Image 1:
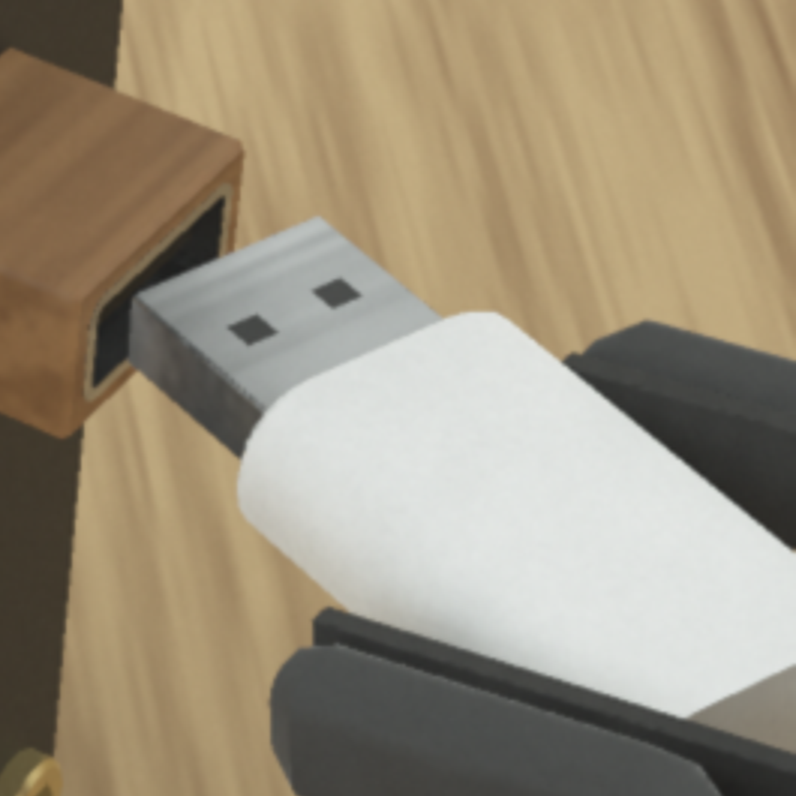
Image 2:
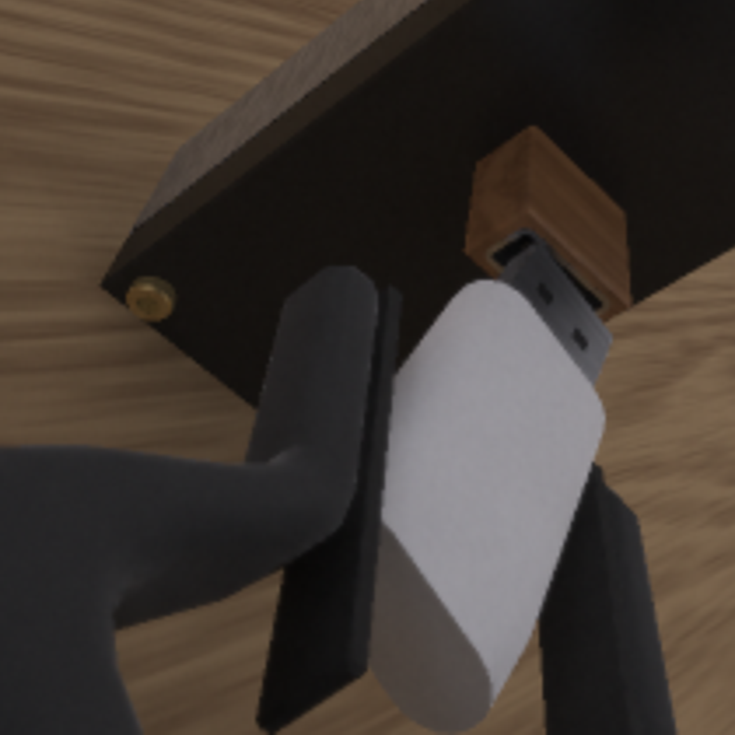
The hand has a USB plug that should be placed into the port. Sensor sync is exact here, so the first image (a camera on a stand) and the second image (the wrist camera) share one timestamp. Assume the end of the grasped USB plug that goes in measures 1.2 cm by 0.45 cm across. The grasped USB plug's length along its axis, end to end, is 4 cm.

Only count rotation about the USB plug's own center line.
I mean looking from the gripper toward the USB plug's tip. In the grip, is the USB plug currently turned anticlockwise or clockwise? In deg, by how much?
3 degrees anticlockwise
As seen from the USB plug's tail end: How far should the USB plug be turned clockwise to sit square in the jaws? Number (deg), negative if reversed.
+3
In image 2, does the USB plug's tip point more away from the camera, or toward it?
away
